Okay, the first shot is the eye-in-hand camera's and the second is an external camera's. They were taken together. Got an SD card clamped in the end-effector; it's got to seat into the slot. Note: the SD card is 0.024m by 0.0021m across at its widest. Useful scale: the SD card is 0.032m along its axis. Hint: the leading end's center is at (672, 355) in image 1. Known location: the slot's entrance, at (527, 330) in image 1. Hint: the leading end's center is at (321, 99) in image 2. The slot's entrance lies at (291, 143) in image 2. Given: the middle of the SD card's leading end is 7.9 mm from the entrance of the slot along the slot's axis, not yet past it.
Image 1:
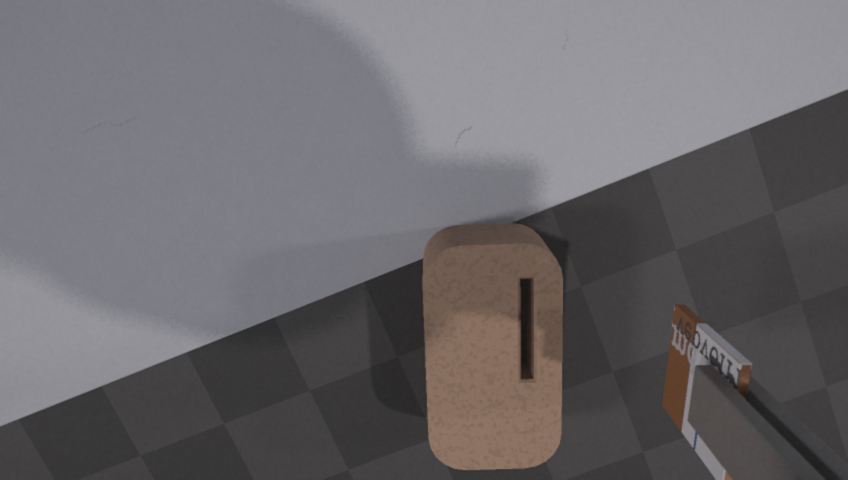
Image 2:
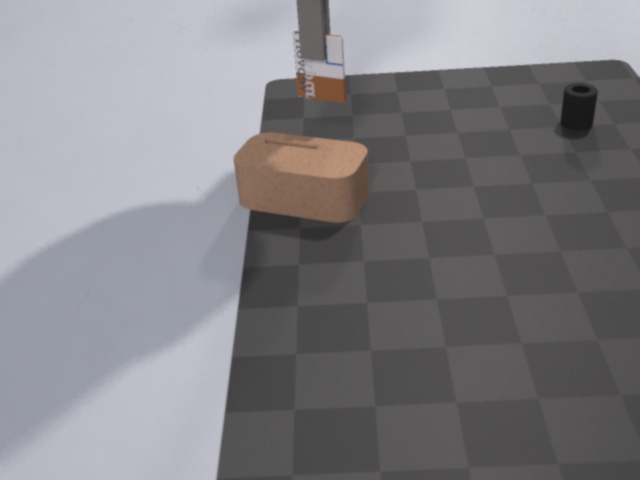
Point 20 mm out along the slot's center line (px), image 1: (541, 366)
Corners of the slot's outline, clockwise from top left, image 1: (520, 279), (534, 278), (534, 380), (520, 380)
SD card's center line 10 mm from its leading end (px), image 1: (689, 374)
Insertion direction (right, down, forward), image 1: [0.00, -0.23, 0.97]
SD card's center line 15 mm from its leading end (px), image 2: (319, 69)
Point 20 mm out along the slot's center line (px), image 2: (287, 103)
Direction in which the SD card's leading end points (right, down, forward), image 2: [0.06, 0.82, 0.57]
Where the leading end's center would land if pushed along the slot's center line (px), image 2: (322, 114)
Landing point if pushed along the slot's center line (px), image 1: (660, 341)
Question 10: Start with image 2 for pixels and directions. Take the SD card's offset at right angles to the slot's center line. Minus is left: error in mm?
15.7 mm
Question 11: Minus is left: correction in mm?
-15.7 mm
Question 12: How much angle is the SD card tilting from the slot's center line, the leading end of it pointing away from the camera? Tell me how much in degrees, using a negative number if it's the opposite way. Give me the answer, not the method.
0.0
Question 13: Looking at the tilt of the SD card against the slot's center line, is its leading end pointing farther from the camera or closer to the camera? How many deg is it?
0.0°
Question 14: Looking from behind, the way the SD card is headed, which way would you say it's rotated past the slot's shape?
Clockwise.
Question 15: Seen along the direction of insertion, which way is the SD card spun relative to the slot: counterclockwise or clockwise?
It's spun clockwise.
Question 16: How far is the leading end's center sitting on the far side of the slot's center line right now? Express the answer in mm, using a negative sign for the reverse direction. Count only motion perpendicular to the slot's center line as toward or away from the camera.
27.1
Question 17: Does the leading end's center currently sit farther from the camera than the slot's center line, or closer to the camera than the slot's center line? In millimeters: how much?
Farther, 27.1 mm
